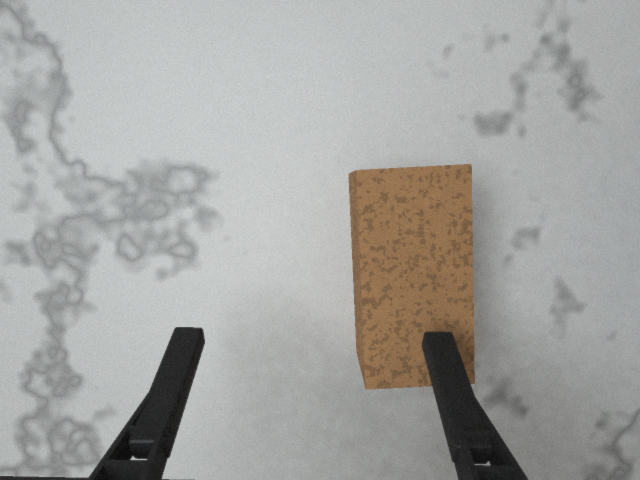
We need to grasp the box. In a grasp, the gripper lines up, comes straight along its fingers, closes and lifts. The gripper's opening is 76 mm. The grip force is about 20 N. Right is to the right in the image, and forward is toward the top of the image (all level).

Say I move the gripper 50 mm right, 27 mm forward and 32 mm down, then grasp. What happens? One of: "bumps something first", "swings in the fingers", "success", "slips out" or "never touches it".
success

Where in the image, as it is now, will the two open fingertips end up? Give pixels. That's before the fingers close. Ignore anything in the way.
(342, 246) and (525, 250)

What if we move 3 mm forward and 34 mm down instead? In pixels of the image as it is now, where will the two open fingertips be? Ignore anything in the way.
(224, 302) and (404, 305)
